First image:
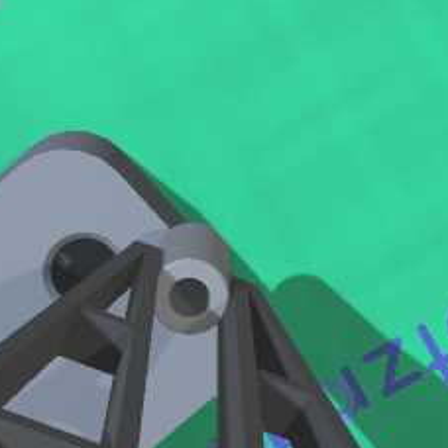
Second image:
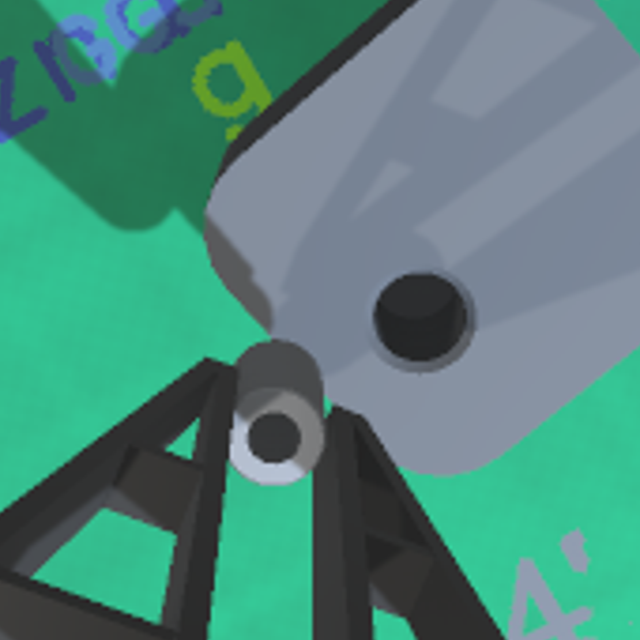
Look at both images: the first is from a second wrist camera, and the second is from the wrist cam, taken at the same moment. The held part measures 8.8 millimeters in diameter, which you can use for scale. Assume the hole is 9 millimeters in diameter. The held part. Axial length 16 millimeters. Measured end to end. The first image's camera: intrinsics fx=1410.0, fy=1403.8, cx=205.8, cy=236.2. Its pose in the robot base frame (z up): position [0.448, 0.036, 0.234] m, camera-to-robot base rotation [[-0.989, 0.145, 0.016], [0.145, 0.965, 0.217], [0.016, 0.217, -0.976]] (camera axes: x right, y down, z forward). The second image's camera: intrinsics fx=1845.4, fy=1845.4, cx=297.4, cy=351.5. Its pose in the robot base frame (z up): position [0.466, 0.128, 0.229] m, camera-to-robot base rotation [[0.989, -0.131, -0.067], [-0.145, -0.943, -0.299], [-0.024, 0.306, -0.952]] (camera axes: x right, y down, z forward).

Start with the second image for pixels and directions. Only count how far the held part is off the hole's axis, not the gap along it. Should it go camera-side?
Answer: Yes.
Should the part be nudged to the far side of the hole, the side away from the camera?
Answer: No
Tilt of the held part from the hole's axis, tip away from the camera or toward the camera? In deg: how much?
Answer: away, 3°
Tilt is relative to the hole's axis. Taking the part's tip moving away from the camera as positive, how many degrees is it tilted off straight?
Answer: 3°
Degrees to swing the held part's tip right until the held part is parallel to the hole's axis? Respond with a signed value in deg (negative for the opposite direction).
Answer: 2
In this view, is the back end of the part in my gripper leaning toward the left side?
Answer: No
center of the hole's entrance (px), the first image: x=85, y=273
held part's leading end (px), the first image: x=192, y=257
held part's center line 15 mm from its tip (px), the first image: x=189, y=295
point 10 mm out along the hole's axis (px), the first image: x=79, y=294
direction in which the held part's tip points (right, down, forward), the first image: [0.01, -0.26, 0.96]
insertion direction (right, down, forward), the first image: [-0.02, -0.22, 0.98]
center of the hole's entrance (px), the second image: x=420, y=320
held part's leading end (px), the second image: x=275, y=385
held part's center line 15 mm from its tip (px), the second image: x=274, y=435
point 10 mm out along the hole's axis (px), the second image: x=424, y=352
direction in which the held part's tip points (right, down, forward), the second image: [0.00, -0.26, 0.97]
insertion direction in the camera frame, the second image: [0.02, -0.31, 0.95]
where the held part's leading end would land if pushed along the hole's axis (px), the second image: x=278, y=358
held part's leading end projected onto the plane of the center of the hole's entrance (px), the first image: x=192, y=242
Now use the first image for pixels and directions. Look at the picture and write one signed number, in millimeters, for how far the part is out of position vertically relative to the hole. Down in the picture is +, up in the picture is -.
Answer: -4.0 mm
